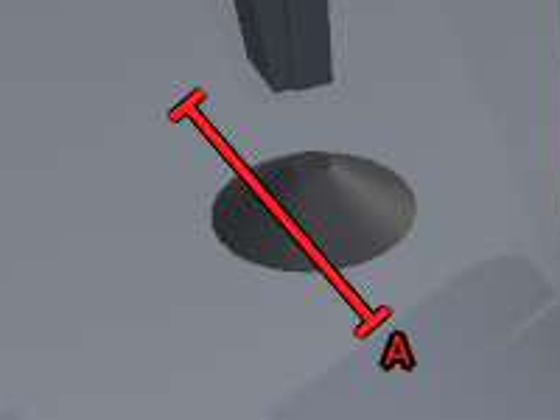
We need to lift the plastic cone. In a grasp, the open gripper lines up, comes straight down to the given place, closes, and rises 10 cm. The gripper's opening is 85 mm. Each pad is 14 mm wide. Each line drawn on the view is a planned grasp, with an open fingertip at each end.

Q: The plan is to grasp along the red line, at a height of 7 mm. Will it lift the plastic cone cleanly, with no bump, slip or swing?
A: No.
